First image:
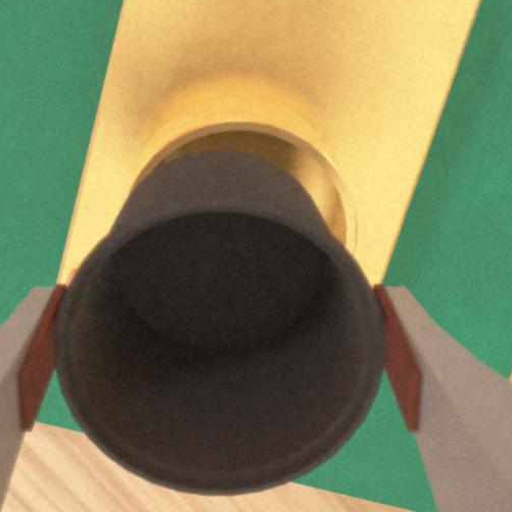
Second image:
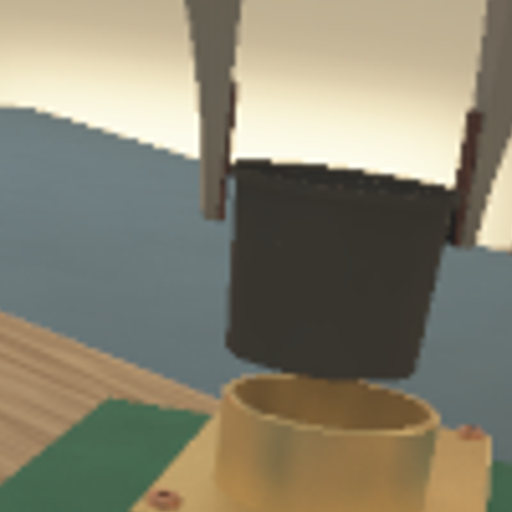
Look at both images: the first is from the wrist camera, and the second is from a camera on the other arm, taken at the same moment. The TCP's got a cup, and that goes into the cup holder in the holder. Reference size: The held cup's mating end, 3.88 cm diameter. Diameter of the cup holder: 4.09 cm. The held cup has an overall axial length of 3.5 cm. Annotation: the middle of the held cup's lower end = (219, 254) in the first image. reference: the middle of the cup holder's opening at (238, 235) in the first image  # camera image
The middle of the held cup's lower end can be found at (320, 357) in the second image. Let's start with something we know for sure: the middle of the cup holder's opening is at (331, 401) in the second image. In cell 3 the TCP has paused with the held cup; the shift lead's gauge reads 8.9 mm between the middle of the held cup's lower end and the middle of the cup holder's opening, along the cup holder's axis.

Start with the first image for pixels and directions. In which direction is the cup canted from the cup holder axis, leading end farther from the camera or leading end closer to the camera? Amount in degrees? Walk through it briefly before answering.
If it were straight, the cup would be seen about 23° from end-on
It's seen about 23° from end-on
Its back end leans 23 - 23 = 0°
Answer: 0°
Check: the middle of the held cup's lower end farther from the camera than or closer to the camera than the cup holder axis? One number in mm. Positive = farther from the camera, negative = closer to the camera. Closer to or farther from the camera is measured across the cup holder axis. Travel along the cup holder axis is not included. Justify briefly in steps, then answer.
The first image: leading end at (219, 254), cup holder at (238, 235)
The second image: leading end at (320, 357), cup holder at (331, 401)
Let g be the gap along the axis, d the offset away from the first image's camera, and s the offset to the right in the first image
s ≈ -3.5 mm
In the first image it looks 3.3 mm out along the axis: 0.37 g + 0.93 d + 0.03 s = 3.3
In the second image it looks 8.5 mm out along the axis: 0.97 g - 0.24 d + 0.05 s = 8.5
Solving: g = 9.0 mm, d = 0.1 mm
Answer: 0.1
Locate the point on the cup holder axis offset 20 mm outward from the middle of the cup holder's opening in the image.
(240, 280)
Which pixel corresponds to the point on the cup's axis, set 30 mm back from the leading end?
(219, 337)
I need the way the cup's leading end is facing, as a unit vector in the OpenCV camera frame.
[0.00, -0.26, 0.96]
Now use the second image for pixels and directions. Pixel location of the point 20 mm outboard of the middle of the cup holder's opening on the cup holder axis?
(345, 304)
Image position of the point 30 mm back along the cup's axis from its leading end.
(342, 204)
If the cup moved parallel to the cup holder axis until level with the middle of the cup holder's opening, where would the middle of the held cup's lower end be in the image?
(314, 400)
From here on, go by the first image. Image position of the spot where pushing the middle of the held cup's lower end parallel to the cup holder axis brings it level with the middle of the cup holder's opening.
(219, 235)
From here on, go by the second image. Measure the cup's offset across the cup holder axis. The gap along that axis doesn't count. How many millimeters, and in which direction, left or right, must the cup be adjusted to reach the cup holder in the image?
3.4 mm, right
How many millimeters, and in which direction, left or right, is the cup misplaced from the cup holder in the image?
3.4 mm, left
